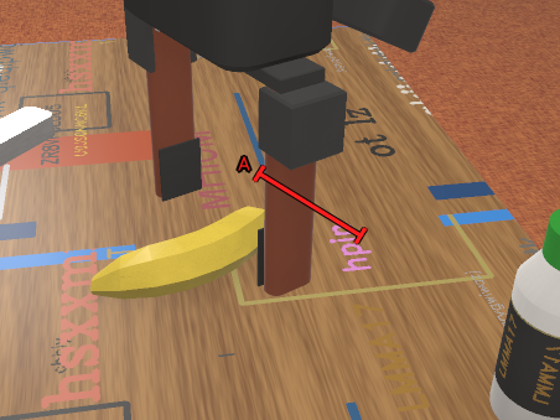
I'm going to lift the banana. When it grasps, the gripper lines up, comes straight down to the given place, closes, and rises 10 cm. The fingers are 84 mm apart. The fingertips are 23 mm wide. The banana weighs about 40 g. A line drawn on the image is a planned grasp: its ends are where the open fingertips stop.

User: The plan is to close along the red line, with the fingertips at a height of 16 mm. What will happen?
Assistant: The fingers miss it, and close on air.
